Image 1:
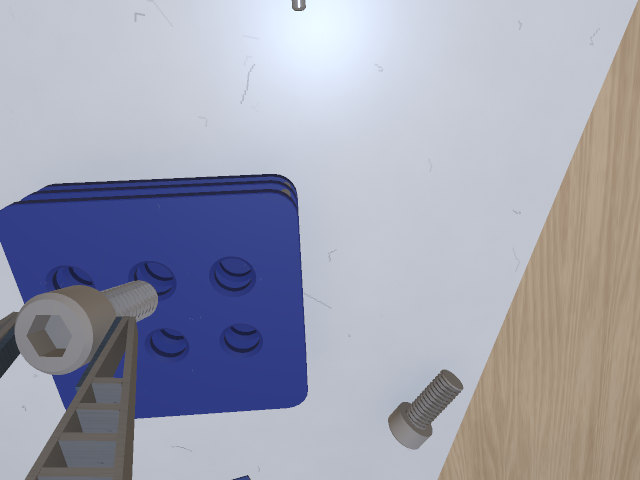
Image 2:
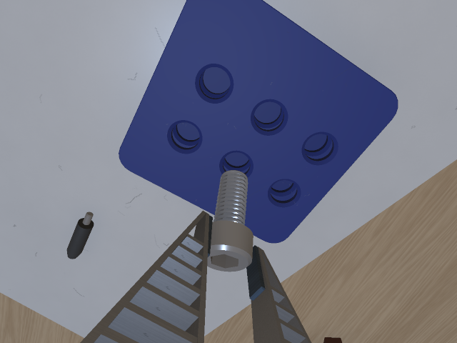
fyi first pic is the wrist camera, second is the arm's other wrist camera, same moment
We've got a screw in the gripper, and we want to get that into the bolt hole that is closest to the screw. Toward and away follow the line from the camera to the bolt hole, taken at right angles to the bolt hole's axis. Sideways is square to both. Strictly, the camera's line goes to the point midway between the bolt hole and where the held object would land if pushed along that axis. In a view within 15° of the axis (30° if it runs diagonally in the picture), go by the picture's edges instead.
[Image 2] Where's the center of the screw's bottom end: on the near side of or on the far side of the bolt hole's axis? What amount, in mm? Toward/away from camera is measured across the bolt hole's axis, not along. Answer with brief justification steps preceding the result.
Image 2: tip at (234, 178), bolt hole at (236, 166)
Image 1: tip at (140, 298), bolt hole at (152, 281)
Let g be the gap along the axis, d the offset away from image 2's camera, and s the offset to the right in image 2
s ≈ -0.6 mm
In image 2 it looks 7.0 mm out along the axis: 0.42 g + 0.91 d = 7.0
In image 1 it looks 8.1 mm out along the axis: 0.57 g - 0.34 d + 0.75 s = 8.1
Solving: g = 15.4 mm, d = 0.6 mm
Final answer: far side, 0.6 mm

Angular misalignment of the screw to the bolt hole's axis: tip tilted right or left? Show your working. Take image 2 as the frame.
Tip at (234, 178)
50 mm back along its center line: (224, 261)
If it were straight, that would be at (230, 234)
The difference has a component of 4.0 px left
At about 2.3 px/mm, that's 4.0 / 2.3 = 1.7 mm
Its back end leans asin(1.7 / 50) = 2° that way, so its tip points right
Final answer: right

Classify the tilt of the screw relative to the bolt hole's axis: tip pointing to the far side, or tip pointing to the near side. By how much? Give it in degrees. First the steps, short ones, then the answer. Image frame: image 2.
If it were straight, the screw would be seen about 27° from end-on
It's seen about 49° from end-on
Its back end leans 49 - 27 = 22° to the far side, so its tip points to the near side
Final answer: near side, 22°
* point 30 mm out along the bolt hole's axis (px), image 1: (127, 321)
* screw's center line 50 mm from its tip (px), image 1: (49, 335)
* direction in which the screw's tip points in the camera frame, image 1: [0.09, -0.07, 0.99]
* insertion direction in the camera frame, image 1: [-0.06, -0.41, 0.91]
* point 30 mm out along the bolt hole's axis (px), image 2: (234, 190)
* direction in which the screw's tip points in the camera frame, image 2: [0.10, -0.73, 0.67]
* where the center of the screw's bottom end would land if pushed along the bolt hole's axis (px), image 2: (235, 167)
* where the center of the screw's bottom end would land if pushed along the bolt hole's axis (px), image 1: (152, 280)
